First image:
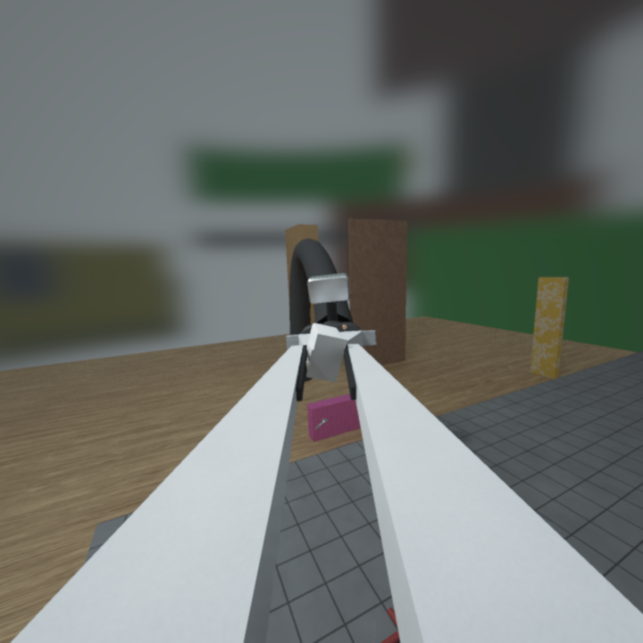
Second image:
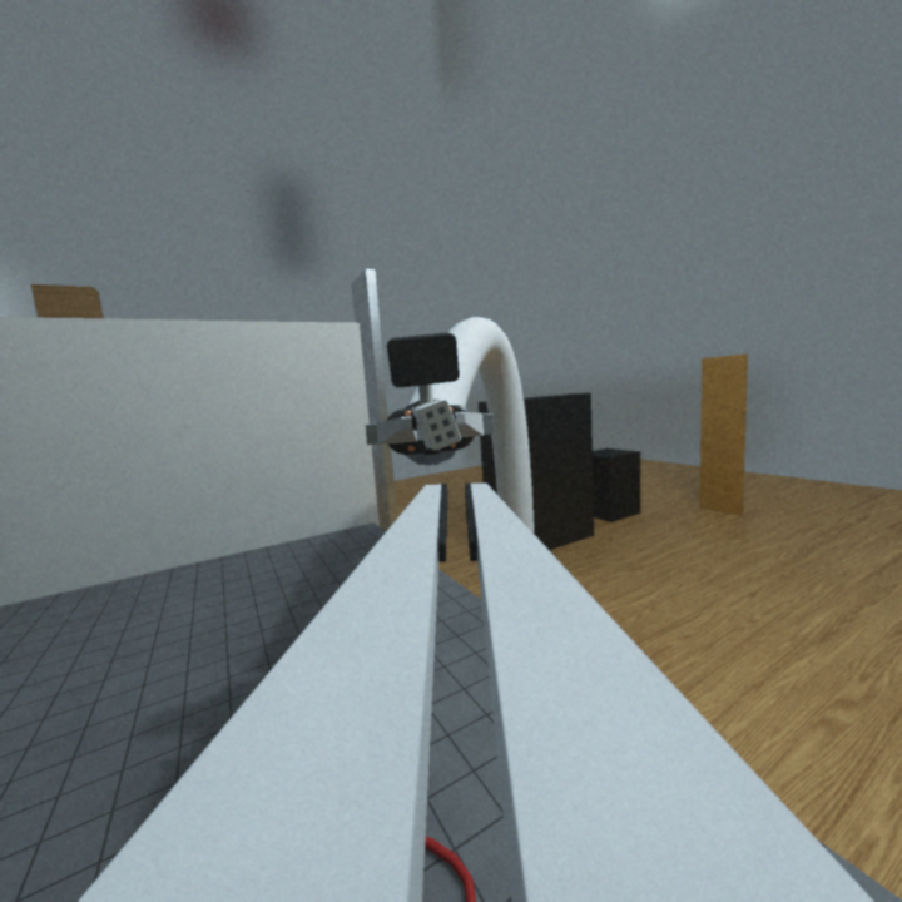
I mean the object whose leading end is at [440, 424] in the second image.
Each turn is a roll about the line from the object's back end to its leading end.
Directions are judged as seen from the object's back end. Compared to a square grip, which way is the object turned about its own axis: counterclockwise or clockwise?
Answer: Clockwise
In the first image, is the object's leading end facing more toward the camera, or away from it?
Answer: Away
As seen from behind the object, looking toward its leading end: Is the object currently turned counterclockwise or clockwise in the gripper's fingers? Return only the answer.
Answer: Clockwise
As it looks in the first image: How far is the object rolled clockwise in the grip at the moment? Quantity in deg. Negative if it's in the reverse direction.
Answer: +15
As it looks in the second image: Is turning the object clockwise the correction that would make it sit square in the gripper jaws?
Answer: Yes
